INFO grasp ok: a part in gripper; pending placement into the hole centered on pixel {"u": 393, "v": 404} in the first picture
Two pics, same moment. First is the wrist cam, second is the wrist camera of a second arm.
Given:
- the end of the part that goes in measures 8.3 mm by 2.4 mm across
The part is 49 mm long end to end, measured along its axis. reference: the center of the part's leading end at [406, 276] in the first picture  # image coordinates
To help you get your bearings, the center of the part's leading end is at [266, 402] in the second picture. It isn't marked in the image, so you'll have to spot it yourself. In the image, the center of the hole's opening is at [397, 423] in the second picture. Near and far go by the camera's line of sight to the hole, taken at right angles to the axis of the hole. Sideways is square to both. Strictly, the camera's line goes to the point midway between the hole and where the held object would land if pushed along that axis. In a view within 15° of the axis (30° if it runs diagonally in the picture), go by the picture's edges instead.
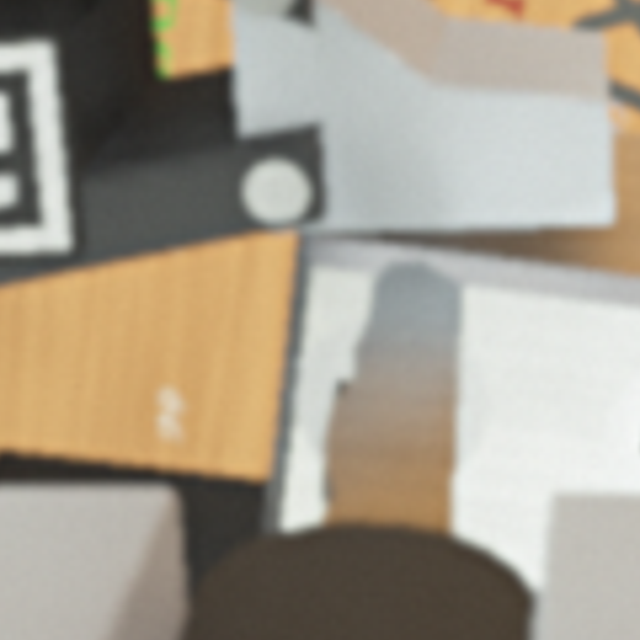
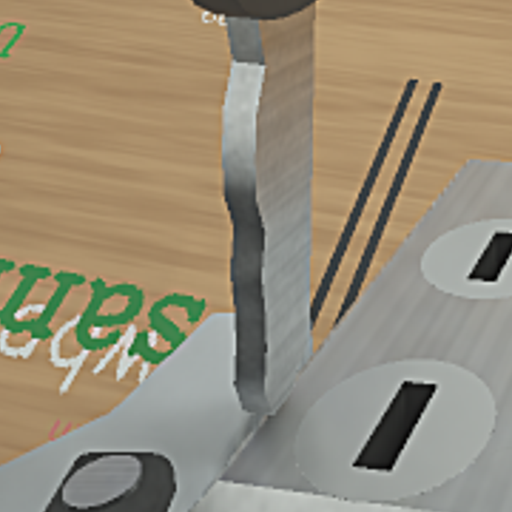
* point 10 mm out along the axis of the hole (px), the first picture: [374, 477]
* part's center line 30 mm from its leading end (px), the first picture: [378, 545]
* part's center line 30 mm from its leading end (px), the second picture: [270, 15]
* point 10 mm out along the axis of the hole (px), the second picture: [388, 303]
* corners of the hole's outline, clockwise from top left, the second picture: [404, 381], [438, 385], [390, 472], [351, 467]
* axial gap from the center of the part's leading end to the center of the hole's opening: 0.5 mm
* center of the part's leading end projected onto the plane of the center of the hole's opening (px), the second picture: [267, 408]
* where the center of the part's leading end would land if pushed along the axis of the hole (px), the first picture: [407, 273]
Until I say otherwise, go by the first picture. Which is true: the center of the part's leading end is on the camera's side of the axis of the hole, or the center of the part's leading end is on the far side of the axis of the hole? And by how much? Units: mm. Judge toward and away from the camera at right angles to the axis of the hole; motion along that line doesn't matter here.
camera's side, 10.3 mm
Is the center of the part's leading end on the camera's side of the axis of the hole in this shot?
yes
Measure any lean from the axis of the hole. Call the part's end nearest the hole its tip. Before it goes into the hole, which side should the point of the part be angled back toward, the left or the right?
It should be angled back toward the right.
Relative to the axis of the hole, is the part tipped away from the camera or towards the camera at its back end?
away
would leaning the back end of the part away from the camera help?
no
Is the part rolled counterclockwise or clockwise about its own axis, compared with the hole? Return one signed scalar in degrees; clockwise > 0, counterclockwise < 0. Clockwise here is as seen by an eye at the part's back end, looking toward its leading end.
-2
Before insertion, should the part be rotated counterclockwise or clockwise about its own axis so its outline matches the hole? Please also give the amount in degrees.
clockwise, 2°
